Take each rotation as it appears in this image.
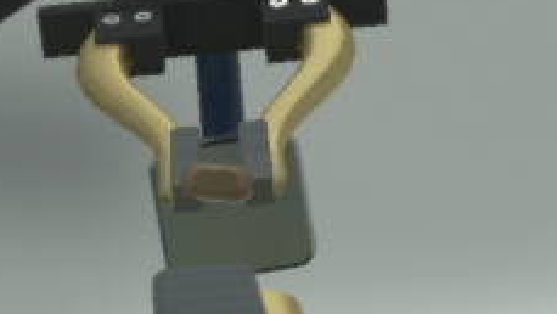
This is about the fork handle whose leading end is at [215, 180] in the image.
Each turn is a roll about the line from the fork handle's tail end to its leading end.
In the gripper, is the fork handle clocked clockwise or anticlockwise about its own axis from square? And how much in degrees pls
clockwise, 9 degrees
